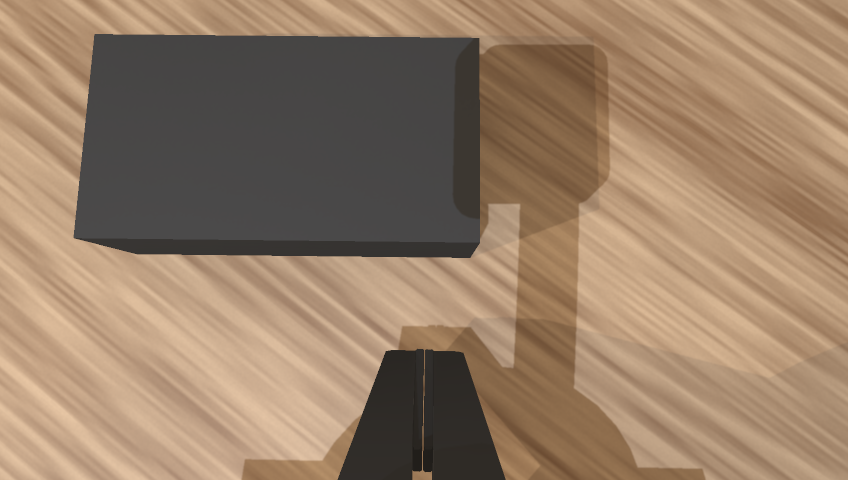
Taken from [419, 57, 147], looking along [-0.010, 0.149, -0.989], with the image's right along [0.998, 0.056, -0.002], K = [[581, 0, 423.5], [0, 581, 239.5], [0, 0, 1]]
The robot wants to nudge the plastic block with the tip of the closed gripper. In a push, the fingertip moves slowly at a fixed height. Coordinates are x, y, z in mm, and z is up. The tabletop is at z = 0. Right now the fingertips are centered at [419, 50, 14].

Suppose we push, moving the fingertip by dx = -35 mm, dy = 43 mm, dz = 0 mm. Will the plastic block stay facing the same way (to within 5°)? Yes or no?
Yes
